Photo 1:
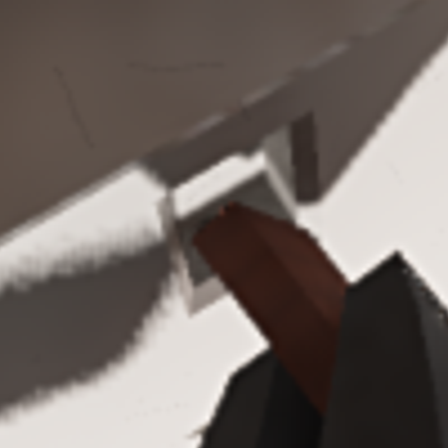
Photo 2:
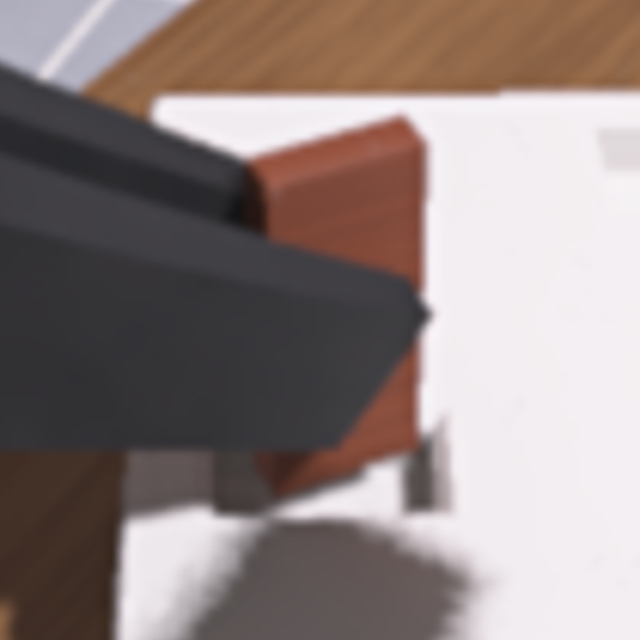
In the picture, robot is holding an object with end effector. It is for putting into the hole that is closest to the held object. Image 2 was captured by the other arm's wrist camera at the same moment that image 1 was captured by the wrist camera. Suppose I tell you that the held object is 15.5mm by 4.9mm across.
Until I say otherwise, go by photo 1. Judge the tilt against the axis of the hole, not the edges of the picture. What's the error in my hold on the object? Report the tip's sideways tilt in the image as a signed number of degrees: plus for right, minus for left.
-3°
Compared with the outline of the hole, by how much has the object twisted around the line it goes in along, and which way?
Anticlockwise, 25°.
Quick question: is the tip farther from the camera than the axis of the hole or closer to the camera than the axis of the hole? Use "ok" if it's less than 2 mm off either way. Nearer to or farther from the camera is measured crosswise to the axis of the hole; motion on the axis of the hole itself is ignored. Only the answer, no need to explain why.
ok
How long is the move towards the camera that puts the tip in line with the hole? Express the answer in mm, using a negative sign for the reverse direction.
1.3
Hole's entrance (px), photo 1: (246, 221)
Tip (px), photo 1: (249, 232)
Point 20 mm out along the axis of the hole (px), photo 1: (380, 415)
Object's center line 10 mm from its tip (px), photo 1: (320, 322)
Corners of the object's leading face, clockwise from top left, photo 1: (187, 238), (232, 197), (305, 226), (265, 263)
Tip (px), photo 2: (337, 460)
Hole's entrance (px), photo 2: (323, 462)
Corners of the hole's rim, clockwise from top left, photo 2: (213, 422), (431, 420), (438, 503), (210, 506)
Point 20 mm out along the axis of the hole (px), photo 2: (323, 313)
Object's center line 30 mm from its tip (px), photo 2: (336, 214)
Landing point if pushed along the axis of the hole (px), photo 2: (337, 463)
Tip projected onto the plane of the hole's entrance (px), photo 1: (247, 228)
